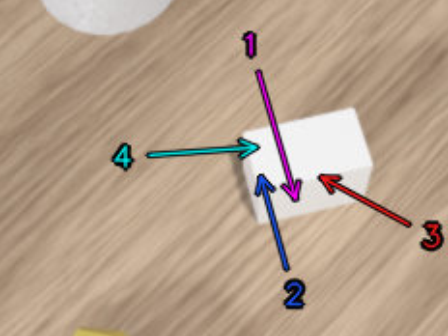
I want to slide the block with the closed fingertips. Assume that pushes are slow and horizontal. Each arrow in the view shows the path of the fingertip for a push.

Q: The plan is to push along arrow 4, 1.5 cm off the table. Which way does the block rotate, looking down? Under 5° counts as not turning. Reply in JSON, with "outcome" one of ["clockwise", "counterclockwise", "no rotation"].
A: {"outcome": "clockwise"}
